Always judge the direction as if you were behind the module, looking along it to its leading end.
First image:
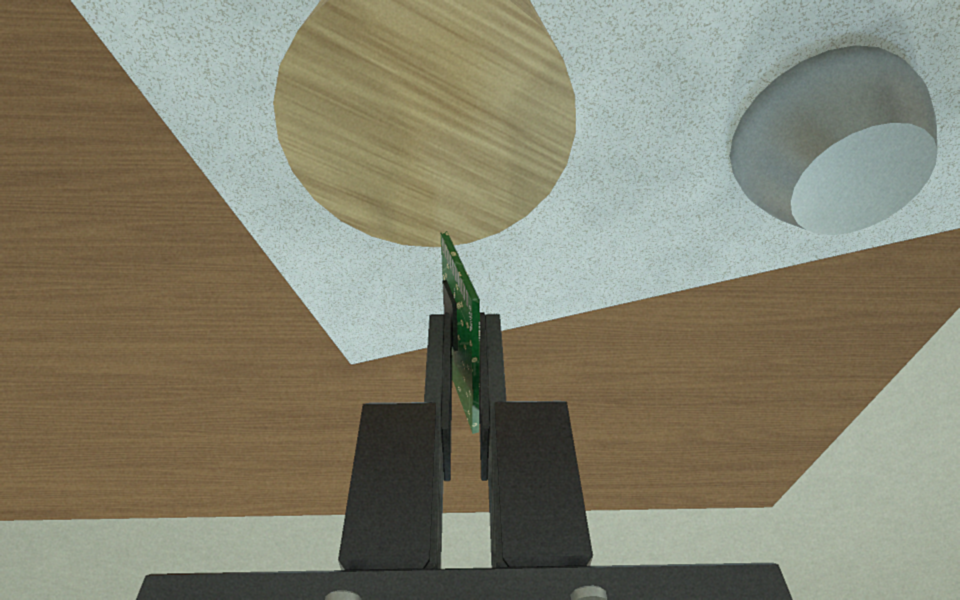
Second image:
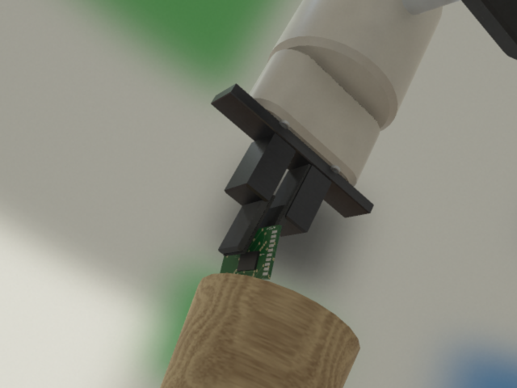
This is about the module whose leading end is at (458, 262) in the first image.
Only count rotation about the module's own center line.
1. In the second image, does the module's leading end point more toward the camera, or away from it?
toward
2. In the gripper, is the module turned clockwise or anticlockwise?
clockwise
